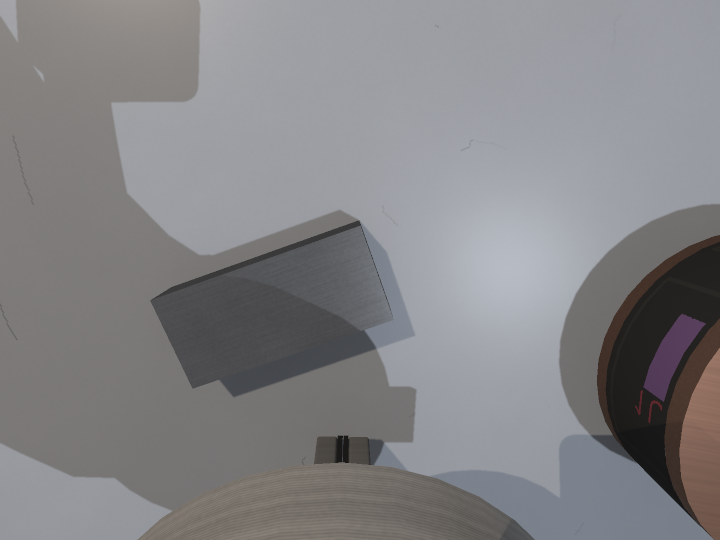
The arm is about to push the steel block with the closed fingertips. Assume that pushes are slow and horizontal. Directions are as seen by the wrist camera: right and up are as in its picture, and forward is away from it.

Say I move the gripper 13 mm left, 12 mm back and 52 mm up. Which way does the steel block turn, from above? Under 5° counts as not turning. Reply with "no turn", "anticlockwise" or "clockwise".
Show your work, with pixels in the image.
The push goes from [342, 456] to [295, 288].
In the image, it goes mostly up.
The center of mass is at [277, 302].
The push's line passes right of the center of mass.
Pushing up, right of the center of mass, turns it counterclockwise.
Answer: anticlockwise
